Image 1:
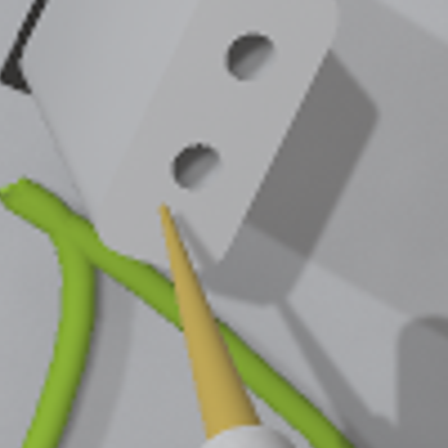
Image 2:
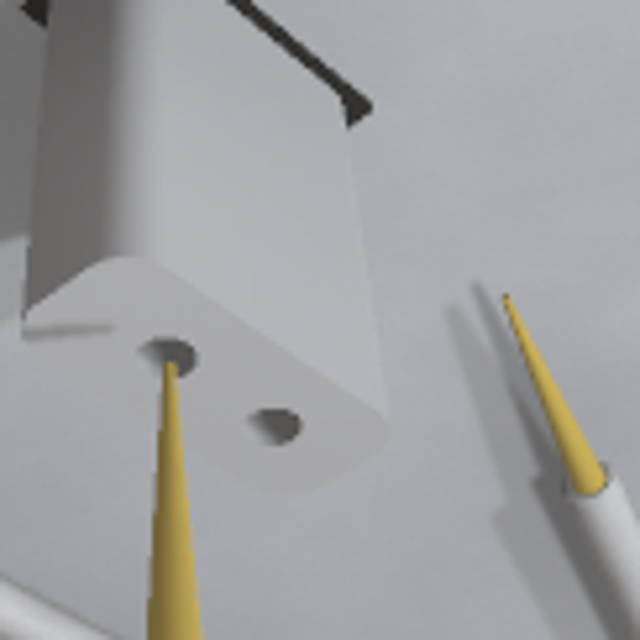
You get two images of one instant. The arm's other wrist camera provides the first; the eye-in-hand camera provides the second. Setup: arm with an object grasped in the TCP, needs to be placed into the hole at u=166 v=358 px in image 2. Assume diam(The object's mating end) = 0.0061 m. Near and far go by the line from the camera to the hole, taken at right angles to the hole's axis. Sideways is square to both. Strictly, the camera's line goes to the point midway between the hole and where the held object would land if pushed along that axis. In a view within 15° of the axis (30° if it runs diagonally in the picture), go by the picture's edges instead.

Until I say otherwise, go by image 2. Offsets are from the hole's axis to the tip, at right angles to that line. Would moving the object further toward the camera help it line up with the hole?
No

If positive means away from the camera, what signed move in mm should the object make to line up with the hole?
+6.7 mm

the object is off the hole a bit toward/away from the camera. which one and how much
toward, 6.7 mm

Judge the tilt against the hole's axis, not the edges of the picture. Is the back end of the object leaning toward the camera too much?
Yes

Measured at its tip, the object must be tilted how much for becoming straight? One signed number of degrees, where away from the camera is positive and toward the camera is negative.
-7°
